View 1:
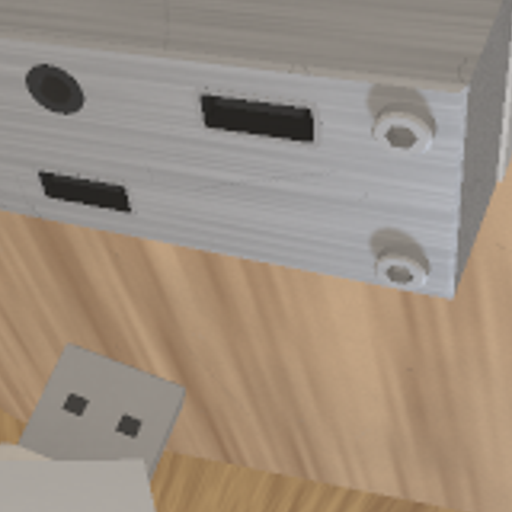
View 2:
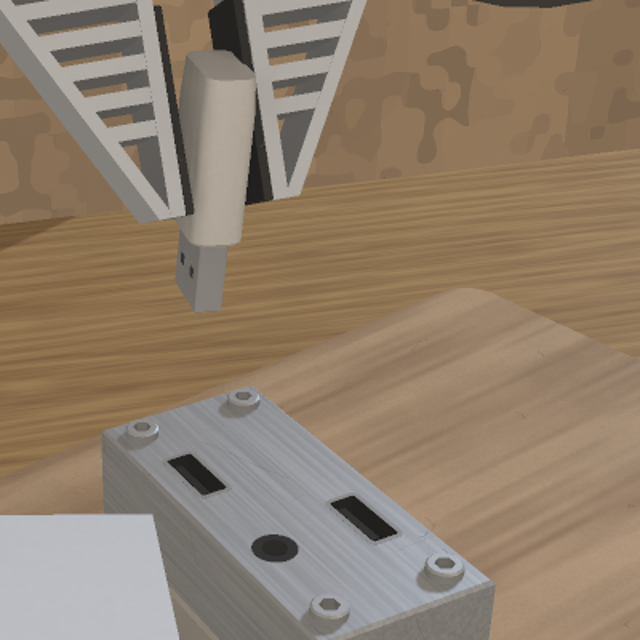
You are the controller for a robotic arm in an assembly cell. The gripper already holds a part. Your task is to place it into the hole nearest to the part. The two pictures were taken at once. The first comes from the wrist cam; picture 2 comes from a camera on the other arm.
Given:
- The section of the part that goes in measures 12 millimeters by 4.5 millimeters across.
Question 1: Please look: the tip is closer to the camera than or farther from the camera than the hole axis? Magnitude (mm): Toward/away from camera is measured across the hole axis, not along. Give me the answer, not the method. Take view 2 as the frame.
Closer, 0.1 mm

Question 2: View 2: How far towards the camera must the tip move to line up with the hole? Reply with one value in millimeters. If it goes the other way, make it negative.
-0.1

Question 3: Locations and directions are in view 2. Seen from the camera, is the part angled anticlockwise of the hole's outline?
No

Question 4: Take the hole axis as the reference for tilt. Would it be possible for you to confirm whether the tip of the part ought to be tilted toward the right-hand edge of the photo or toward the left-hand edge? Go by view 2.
It ought to be tilted toward the right-hand edge.

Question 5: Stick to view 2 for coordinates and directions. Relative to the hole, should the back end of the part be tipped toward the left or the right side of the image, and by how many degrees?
Toward the left side, 5 degrees

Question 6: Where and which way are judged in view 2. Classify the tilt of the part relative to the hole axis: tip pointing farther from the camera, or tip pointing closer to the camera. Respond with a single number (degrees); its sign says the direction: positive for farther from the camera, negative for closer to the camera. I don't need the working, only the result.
-3
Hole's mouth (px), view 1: [256, 118]
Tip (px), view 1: [125, 373]
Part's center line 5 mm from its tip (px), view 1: [104, 418]
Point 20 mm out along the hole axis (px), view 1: [185, 257]
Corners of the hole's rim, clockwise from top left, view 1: [199, 93], [312, 108], [314, 143], [204, 127]
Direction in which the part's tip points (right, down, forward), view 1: [0.42, -0.84, 0.34]
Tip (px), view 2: [197, 296]
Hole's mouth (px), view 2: [196, 474]
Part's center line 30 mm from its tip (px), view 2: [215, 119]
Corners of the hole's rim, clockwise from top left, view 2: [166, 461], [190, 453], [227, 488], [202, 496]
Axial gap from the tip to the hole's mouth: 34.8 mm
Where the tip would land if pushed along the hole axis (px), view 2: [196, 474]
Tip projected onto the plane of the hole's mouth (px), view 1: [255, 117]
